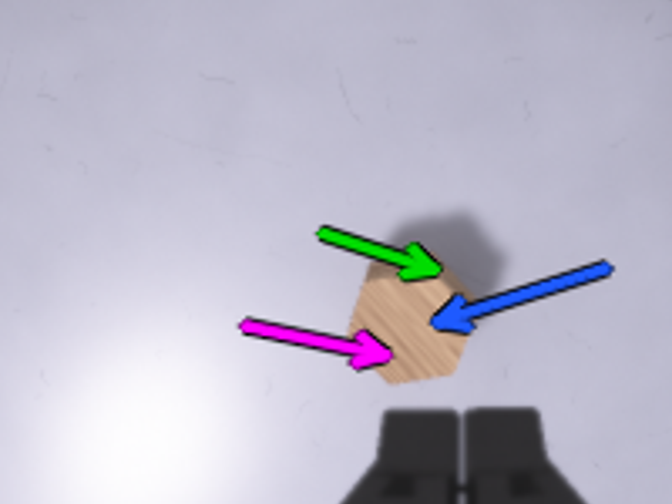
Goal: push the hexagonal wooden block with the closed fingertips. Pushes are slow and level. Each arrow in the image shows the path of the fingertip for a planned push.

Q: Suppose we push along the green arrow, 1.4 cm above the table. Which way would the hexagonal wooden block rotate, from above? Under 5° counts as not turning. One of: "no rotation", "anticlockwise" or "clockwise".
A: clockwise
